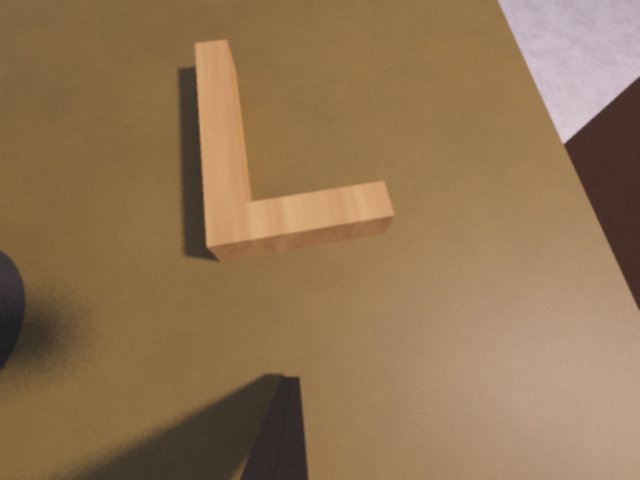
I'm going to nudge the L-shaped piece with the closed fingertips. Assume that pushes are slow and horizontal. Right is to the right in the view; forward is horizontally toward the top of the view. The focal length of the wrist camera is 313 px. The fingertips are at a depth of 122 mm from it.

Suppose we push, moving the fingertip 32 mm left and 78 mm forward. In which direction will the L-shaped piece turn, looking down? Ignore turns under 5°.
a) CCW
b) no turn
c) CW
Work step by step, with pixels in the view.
The push goes from (291, 386) to (229, 206).
In the view, it goes mostly up.
The center of mass is at (254, 166). Projected to the push's height, it's at (256, 172).
The push's line passes left of the center of mass.
Pushing up, left of the center of mass, turns it clockwise.
Answer: c
